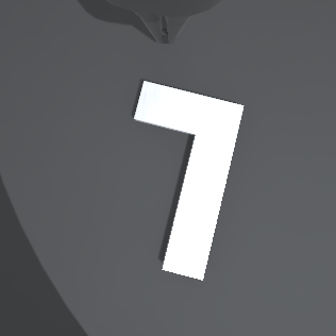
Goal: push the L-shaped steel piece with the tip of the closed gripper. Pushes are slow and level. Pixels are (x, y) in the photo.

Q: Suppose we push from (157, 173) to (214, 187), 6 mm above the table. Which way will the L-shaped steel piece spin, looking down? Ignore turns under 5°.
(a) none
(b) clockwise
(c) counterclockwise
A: c
